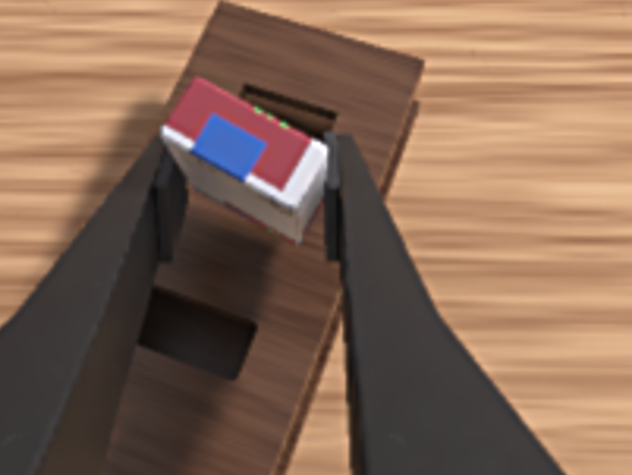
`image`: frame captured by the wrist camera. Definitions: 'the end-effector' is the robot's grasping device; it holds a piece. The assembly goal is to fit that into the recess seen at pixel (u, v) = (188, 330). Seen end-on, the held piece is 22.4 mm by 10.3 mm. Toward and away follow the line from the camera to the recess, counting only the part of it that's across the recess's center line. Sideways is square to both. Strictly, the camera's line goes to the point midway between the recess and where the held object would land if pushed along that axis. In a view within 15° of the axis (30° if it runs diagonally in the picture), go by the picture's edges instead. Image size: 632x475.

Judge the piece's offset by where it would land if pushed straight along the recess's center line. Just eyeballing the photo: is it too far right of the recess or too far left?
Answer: It's too far right.

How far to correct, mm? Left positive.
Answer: 20.2 mm

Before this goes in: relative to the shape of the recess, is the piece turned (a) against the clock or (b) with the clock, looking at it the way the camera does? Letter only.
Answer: b

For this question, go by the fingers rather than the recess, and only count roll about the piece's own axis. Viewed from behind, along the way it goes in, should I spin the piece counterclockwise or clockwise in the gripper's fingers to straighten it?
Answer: counterclockwise

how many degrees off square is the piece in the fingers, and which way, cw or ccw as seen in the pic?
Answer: 29.7° cw

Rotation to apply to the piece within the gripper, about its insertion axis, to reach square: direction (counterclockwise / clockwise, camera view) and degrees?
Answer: counterclockwise, 29.7°

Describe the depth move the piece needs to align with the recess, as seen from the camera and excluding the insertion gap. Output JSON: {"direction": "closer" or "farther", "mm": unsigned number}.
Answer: {"direction": "closer", "mm": 16.1}

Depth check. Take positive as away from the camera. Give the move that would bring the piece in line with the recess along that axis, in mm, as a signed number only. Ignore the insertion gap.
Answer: -16.1

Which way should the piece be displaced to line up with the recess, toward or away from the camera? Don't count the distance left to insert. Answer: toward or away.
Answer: toward

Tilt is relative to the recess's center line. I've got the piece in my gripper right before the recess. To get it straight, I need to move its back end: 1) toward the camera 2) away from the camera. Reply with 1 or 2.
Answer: 2
